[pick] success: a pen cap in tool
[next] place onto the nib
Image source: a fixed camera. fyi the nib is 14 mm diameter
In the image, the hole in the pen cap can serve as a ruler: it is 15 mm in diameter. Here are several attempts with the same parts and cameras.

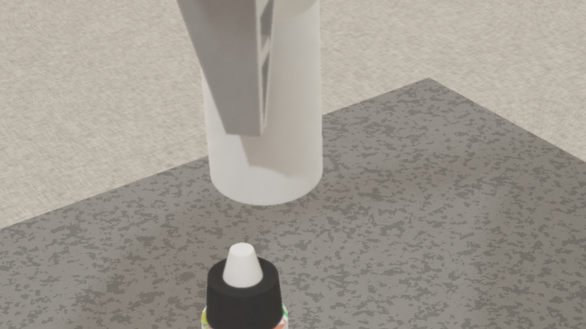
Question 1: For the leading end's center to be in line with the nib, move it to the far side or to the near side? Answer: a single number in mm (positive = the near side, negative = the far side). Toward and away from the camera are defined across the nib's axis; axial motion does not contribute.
-6

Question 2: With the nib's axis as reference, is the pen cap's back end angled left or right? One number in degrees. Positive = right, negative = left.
-1

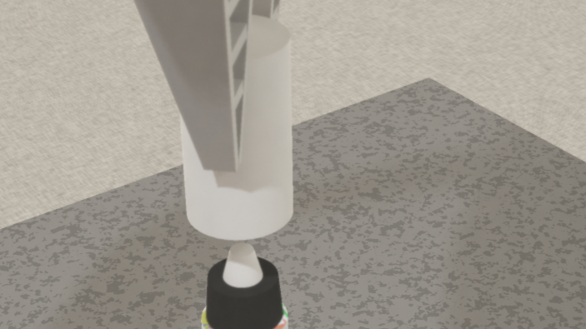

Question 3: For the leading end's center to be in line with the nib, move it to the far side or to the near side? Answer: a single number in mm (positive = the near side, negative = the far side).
0

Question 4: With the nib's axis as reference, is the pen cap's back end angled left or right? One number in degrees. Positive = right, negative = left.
0

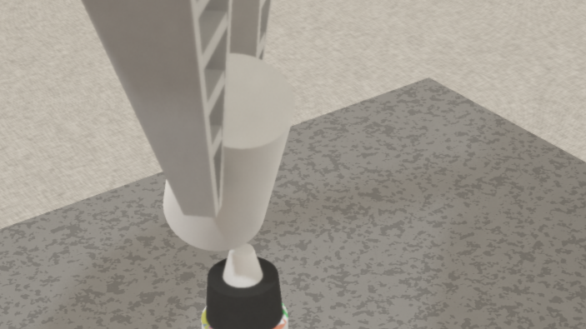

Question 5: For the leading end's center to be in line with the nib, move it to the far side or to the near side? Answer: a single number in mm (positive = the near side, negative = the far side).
+8

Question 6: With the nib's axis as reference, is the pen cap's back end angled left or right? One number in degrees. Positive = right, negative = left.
+8

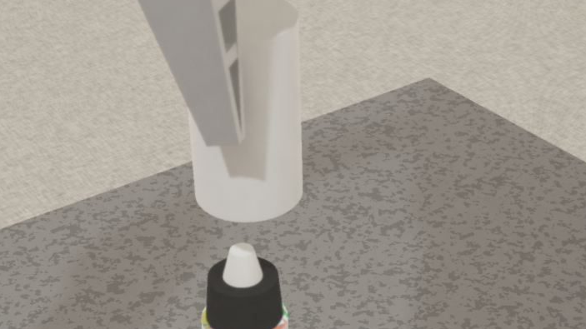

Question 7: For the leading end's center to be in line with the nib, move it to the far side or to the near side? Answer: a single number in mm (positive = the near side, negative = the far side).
0

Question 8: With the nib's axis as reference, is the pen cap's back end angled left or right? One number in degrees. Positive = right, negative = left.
-1
